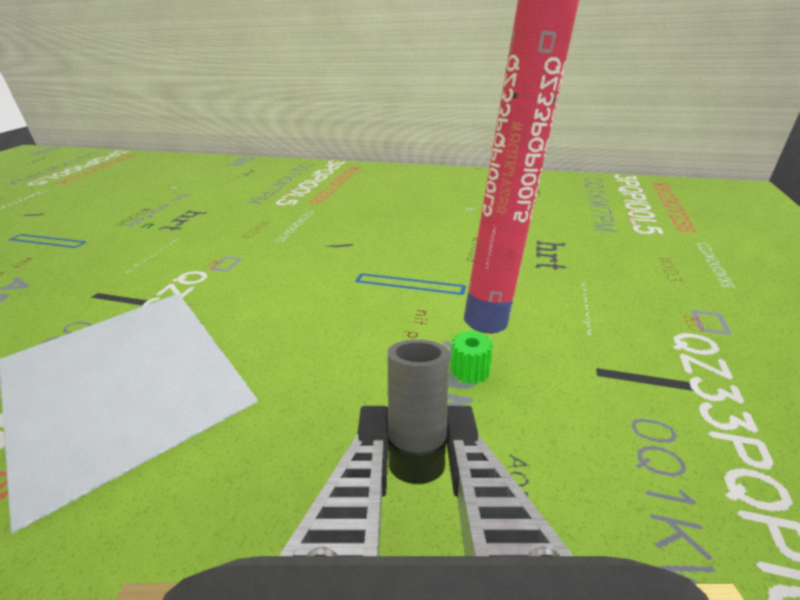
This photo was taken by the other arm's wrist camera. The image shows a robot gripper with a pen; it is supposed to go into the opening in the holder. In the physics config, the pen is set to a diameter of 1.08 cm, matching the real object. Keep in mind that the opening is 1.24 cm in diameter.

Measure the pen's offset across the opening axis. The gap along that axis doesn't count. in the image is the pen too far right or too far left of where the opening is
too far right
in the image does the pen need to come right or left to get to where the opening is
left
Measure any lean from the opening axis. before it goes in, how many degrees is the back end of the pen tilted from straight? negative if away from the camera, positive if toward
+6°
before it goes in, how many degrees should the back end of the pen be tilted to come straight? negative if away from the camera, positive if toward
-6°
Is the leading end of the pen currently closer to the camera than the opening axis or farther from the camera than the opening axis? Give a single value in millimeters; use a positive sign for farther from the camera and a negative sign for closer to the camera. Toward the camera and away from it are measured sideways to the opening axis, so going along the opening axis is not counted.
-4.2
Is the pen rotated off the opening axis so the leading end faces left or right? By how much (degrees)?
Left, 6°
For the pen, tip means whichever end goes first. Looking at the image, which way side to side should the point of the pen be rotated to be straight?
Right
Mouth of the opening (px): (418, 351)
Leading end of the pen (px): (484, 324)
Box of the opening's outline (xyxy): [395, 342, 441, 362]
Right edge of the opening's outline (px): (441, 353)
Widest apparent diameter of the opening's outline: 46 px
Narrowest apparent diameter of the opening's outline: 20 px
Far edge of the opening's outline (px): (420, 342)
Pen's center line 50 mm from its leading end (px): (527, 104)
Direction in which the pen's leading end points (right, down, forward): [-0.09, 0.91, 0.42]
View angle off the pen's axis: 63°
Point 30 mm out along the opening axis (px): (420, 240)
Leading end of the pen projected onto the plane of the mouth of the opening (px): (482, 362)
